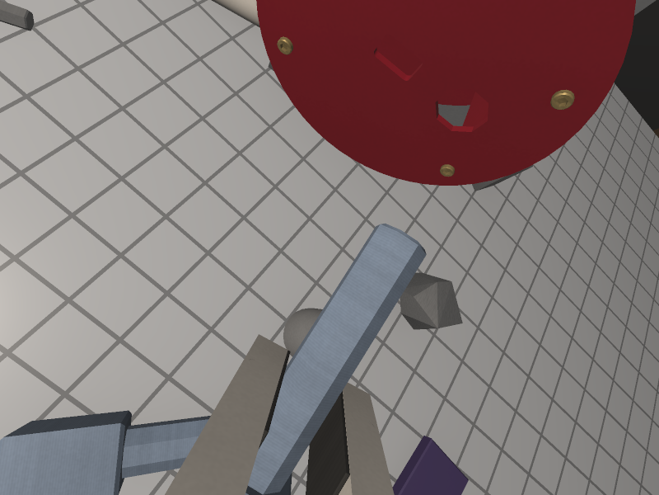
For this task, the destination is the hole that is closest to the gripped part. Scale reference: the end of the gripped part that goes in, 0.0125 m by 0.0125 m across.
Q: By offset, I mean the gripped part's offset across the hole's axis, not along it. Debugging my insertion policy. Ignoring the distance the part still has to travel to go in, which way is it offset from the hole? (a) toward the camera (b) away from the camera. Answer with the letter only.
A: b
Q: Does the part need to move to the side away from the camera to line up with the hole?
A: No
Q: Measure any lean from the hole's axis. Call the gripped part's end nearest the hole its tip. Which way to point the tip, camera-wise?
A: Away from the camera.
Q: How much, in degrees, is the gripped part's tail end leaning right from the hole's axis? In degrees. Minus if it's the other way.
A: -10
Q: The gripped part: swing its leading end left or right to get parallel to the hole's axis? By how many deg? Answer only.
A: 10° left
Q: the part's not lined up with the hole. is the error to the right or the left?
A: to the left
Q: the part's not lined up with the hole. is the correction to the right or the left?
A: to the right
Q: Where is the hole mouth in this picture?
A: x=461, y=111
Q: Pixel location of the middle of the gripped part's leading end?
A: x=402, y=237
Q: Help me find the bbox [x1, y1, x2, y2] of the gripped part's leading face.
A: [381, 223, 423, 250]
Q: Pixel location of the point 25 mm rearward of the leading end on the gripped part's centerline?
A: x=344, y=329
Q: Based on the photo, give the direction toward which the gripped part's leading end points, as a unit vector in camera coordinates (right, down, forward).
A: [0.54, -0.84, 0.08]
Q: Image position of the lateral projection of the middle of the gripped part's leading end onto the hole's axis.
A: x=415, y=229
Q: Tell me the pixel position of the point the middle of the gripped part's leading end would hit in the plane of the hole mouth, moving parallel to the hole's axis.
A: x=448, y=123
